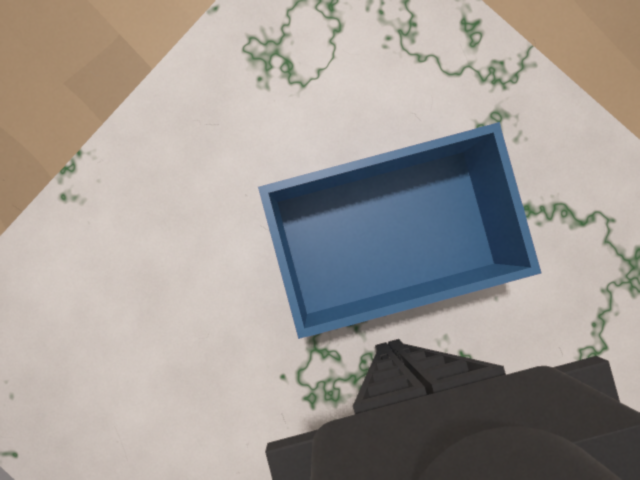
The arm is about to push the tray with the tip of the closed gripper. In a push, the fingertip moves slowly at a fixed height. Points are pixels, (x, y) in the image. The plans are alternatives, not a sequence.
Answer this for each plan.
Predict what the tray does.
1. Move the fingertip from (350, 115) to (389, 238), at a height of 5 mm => It slides along with almost no turn.
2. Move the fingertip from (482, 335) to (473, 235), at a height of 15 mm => It slides, and turns counterclockwise by about 20° (seen from above).
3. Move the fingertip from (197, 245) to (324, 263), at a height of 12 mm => It slides, and turns counterclockwise by about 5° (seen from above).
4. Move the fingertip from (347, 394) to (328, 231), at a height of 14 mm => It slides, and turns clockwise by about 30° (seen from above).
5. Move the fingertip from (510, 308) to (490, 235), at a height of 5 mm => It slides, and turns counterclockwise by about 15° (seen from above).
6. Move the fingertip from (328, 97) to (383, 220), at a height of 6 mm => It slides along with almost no turn.
